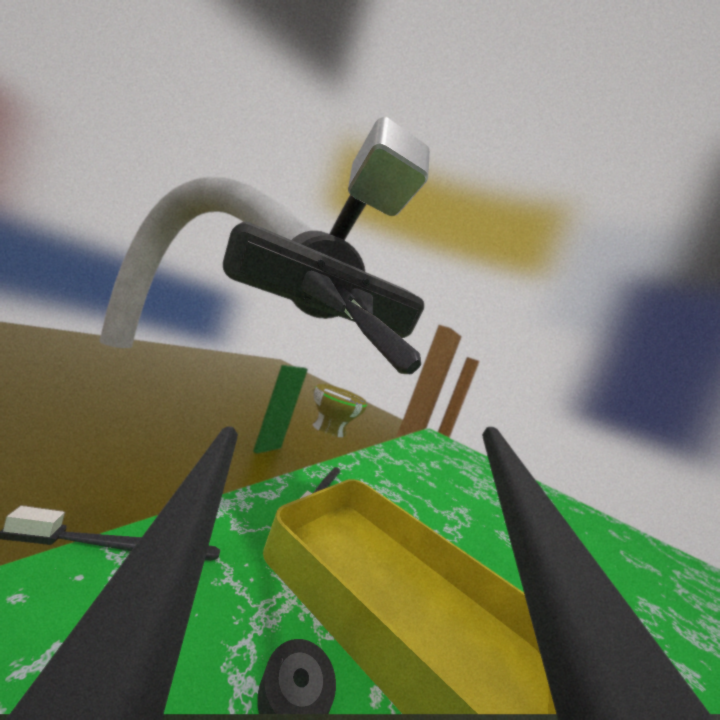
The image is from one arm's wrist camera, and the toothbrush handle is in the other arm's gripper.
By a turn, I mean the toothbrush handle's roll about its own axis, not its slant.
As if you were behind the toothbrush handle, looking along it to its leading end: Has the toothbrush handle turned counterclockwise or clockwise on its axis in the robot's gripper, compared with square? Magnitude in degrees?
counterclockwise, 24°

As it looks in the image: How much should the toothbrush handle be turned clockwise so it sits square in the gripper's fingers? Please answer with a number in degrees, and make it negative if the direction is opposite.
-24

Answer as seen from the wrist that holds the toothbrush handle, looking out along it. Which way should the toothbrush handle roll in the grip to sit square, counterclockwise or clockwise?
clockwise

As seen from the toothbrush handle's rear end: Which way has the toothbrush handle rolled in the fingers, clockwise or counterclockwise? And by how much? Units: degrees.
counterclockwise, 24°
